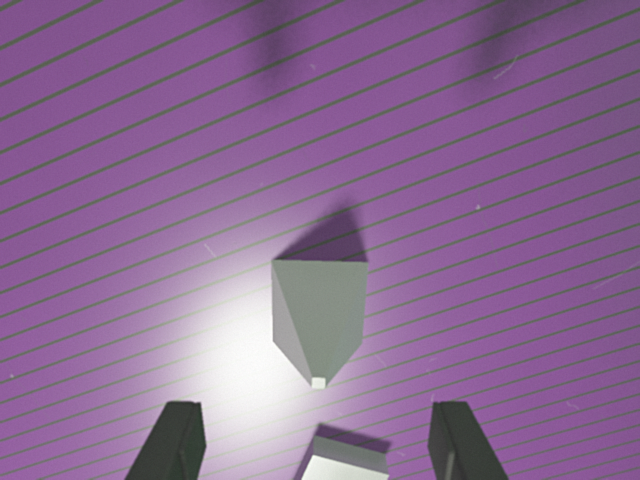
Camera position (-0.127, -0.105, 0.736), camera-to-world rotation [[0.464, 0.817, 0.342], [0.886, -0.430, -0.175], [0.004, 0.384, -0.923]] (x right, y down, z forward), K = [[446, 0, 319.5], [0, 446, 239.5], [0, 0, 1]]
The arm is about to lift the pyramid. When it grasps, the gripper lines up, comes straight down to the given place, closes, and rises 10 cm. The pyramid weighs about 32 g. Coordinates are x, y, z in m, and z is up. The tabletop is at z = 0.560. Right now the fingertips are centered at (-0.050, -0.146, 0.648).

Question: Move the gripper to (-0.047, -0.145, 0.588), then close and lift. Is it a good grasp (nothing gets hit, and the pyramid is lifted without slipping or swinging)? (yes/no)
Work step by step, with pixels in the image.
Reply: Open fingertips: (245, 309) and (397, 309)
Their height above the table: 0.028 m
Way in: clear.
The fingers overlap it by 0.013 m from their tips.
Width at the pads: 0.021 m
Once gripped, the pads press on it about 20° from head-on.
Weight: about 32 g
Center of mass: (318, 321), 0.009 m horizontally from the middle of where it's gripped
The pads can hold that.
Answer: yes

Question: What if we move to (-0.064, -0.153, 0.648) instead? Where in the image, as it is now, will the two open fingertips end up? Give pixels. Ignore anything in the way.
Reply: (149, 394) and (382, 394)

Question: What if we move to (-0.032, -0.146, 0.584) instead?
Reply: (266, 332) and (409, 332)
